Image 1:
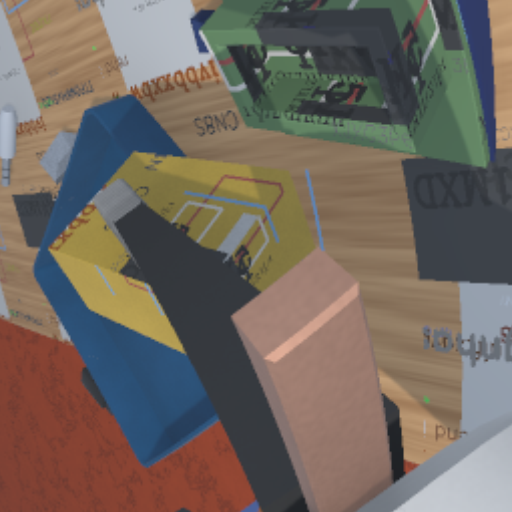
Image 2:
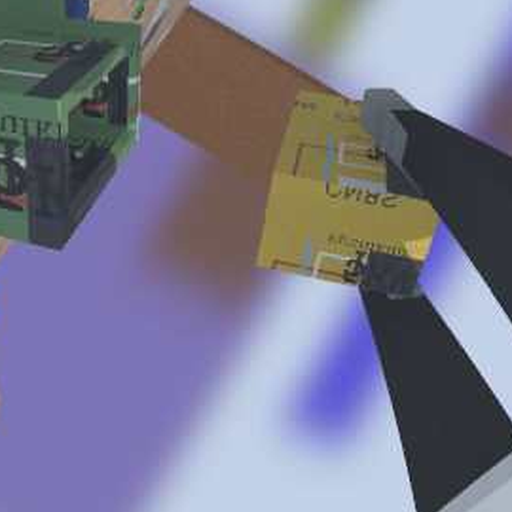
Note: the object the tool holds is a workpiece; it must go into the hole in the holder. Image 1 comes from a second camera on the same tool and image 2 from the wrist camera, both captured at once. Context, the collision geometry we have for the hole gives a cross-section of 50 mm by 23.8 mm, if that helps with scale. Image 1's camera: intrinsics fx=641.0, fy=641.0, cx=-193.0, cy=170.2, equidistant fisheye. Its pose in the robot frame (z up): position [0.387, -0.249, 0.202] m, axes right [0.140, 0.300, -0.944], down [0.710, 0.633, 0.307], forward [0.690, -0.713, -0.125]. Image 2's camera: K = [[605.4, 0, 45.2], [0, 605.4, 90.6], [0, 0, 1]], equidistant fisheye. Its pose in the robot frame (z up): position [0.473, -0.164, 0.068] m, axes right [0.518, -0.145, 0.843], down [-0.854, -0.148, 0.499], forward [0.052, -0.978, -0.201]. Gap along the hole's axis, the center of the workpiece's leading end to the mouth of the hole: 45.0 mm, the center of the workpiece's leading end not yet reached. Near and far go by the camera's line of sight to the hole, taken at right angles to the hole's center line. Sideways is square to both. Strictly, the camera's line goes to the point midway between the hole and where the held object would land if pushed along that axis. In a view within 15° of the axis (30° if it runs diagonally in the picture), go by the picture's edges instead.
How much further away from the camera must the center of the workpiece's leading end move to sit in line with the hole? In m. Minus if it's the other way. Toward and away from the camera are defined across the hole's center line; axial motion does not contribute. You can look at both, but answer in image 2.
0.0016
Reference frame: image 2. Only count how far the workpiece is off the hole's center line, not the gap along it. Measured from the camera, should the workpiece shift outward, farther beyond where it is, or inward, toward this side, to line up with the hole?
Outward
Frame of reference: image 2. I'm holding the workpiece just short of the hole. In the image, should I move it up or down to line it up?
up
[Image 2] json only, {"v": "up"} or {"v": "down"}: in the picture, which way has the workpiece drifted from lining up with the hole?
{"v": "down"}
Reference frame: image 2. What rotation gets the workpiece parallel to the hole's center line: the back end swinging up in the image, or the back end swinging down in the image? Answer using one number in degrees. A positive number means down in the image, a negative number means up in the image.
-3
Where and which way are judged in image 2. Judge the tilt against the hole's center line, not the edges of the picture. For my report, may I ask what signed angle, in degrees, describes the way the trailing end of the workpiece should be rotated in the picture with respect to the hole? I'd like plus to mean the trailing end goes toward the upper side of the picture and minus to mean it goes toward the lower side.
+3°
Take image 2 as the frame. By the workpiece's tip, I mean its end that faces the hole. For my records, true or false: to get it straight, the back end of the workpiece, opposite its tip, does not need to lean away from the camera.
False
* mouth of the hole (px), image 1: (303, 86)
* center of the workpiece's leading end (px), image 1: (220, 196)
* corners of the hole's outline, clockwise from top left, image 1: (222, 49), (364, 52), (389, 130), (253, 113)
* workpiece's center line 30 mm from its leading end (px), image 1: (147, 290)
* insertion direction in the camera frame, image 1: [0.74, -0.67, 0.03]
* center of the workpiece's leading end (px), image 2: (280, 168)
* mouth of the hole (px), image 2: (107, 123)
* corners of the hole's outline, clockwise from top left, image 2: (135, 52), (133, 127), (72, 212), (71, 118)
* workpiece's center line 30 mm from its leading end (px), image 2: (400, 191)
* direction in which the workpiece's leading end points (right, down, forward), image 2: [-0.88, -0.16, 0.44]
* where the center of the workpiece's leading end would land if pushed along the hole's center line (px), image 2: (103, 141)
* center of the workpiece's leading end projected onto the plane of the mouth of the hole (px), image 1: (308, 77)
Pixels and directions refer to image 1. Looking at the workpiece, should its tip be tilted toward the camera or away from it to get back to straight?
toward
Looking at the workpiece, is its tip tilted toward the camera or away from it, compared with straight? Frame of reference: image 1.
away
